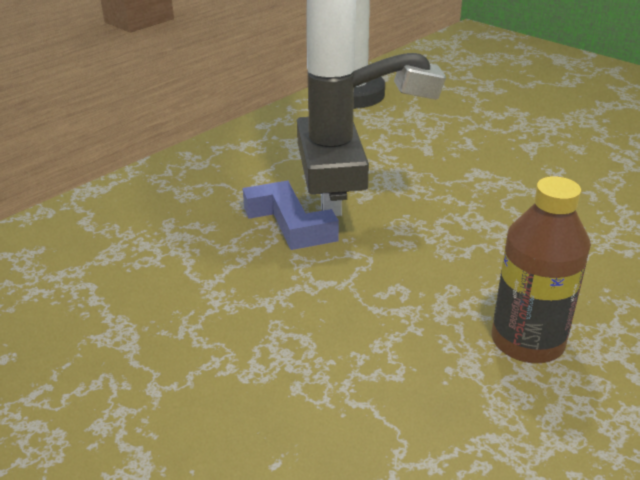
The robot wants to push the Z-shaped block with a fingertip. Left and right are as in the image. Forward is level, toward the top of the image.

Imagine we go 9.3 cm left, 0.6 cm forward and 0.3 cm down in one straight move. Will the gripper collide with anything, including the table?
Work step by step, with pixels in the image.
Path of the gripper's tip: (331, 211) to (239, 211)
Height above the table: 1.0 cm to 0.7 cm
After 2.2 cm, a finger hits the Z-shaped block at (300, 205).
Answer: Yes.
